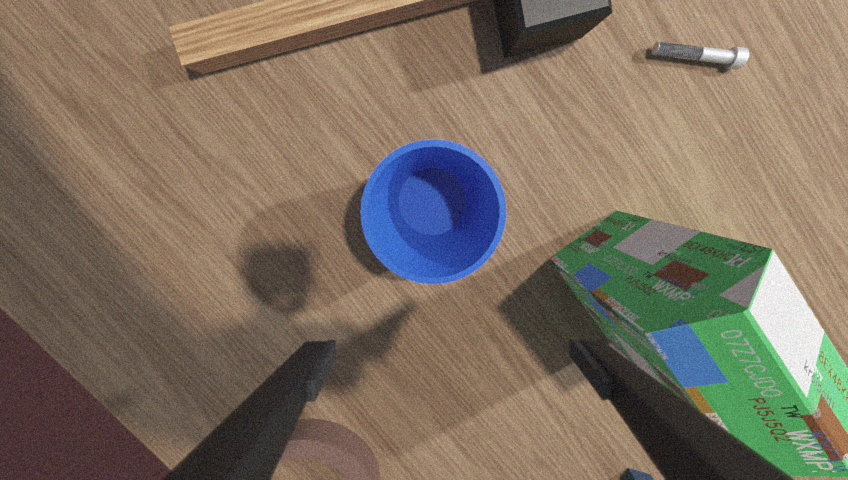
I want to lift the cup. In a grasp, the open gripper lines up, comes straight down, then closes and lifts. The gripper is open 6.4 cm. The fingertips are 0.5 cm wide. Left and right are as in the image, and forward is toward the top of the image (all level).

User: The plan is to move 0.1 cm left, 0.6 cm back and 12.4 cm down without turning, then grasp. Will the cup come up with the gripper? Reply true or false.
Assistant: false

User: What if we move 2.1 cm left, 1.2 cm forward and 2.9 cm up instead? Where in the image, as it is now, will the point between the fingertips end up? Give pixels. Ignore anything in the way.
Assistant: [354, 359]

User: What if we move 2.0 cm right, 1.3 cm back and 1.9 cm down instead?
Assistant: [510, 358]

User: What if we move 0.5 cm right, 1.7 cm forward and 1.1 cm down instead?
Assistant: [466, 276]

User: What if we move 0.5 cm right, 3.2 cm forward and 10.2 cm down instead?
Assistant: [451, 198]
